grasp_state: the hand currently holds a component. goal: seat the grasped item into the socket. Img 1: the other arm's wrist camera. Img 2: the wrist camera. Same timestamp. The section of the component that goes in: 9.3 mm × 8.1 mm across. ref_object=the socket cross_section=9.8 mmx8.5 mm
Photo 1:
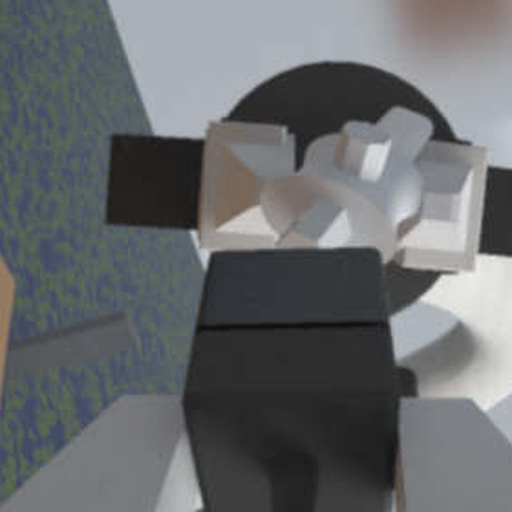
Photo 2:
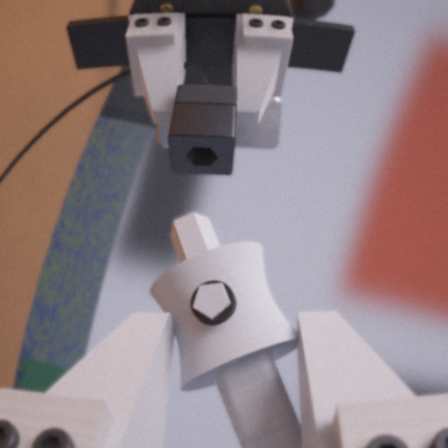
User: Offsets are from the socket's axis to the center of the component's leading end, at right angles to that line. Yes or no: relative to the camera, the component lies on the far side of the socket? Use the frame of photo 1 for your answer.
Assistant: Yes

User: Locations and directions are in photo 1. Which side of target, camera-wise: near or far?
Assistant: Far.

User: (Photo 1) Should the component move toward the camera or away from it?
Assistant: toward

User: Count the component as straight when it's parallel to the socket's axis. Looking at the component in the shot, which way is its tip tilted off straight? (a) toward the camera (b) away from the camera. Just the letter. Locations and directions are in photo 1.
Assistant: a

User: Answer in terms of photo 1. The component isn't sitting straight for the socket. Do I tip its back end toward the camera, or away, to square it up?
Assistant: Toward

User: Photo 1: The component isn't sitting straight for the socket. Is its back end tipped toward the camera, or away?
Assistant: Away

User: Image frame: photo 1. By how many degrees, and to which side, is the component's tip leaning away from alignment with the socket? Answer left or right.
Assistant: 21.2 degrees, left
